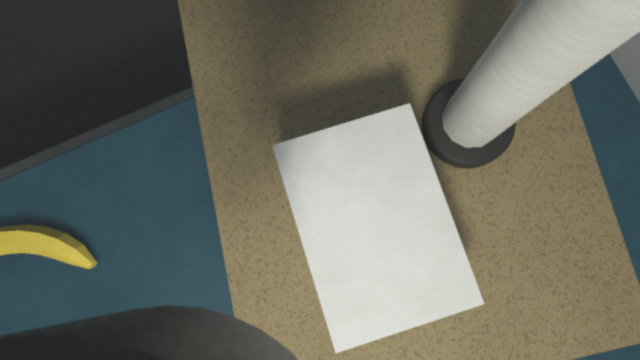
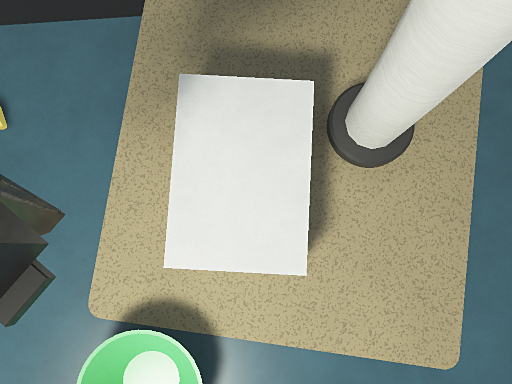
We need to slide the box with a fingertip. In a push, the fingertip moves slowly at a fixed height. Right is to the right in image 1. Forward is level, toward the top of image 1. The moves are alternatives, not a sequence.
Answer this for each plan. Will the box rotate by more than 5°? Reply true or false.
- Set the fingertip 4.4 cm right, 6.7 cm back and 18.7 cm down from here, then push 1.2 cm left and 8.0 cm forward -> true
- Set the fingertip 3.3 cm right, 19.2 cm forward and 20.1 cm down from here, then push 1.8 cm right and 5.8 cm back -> false
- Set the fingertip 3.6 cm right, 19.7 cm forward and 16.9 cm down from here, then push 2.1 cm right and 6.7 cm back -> false
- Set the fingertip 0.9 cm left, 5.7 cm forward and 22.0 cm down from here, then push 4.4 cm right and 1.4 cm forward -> false
